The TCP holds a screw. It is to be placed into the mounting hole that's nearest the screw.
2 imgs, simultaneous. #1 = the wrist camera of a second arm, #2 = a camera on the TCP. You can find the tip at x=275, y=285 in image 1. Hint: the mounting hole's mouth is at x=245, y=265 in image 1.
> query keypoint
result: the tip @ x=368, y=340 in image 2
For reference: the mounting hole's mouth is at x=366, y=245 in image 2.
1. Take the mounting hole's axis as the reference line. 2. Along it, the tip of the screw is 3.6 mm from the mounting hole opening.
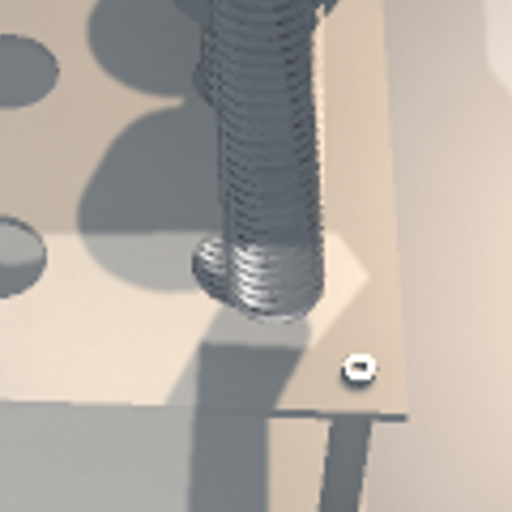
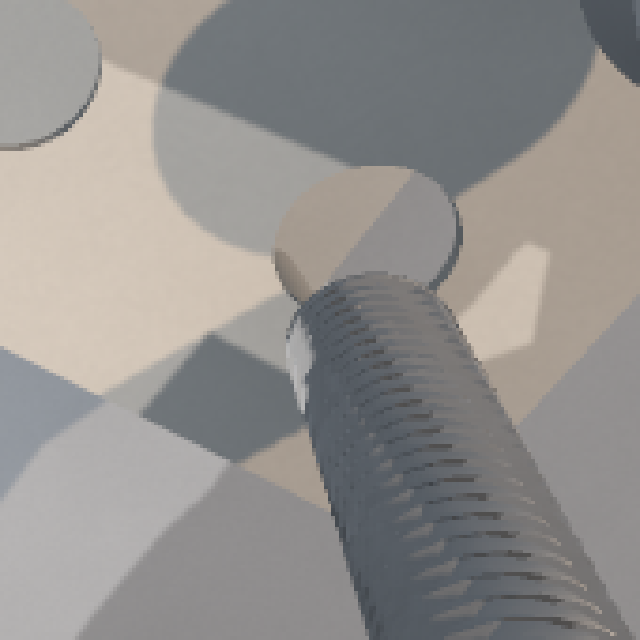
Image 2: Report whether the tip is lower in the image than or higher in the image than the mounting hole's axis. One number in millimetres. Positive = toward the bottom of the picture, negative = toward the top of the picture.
6.5
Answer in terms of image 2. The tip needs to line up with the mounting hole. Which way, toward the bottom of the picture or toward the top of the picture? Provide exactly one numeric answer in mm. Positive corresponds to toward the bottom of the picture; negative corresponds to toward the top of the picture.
-6.5
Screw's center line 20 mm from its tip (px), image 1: x=271, y=180
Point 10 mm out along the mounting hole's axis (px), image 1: x=250, y=212
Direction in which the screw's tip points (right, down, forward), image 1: [0.06, 0.68, 0.73]
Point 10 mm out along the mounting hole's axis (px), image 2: x=403, y=292
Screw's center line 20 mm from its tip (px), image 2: x=416, y=455
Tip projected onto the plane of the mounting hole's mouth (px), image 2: x=356, y=322
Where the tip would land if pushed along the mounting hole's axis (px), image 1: x=273, y=303
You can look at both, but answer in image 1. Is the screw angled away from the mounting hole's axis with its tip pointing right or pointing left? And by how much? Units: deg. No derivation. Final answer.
5 degrees right
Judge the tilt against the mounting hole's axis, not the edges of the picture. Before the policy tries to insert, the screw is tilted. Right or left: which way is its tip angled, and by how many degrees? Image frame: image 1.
Right, 5 degrees
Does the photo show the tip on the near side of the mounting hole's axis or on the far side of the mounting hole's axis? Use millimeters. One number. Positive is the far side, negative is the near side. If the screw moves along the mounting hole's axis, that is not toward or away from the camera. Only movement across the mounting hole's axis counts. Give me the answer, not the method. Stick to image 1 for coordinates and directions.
-5.4
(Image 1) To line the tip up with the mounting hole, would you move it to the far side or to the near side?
Far side
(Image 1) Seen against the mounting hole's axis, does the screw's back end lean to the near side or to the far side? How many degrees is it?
3 degrees to the near side
